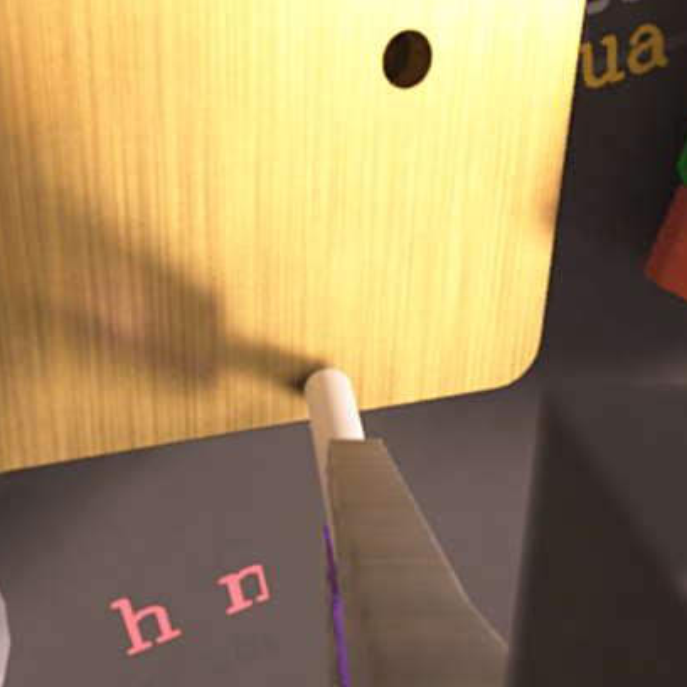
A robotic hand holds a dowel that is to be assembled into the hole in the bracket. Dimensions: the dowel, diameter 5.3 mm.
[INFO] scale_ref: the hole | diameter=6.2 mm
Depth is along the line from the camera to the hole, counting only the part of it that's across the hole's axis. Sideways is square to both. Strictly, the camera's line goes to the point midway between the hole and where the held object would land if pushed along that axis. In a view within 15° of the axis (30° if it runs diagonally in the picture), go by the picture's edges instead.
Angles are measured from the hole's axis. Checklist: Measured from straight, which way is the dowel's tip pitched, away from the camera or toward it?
The tip is pitched 12° away from the camera.
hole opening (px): (407, 59)
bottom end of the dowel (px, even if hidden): (326, 385)
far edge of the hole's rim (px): (428, 74)
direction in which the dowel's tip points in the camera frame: [-0.04, -0.51, 0.86]
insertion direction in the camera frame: [-0.34, -0.40, 0.85]

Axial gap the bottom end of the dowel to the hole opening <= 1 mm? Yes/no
yes
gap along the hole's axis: 0.8 mm
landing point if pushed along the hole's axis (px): (324, 383)
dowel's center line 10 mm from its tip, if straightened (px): (364, 422)
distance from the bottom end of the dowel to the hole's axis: 37.2 mm
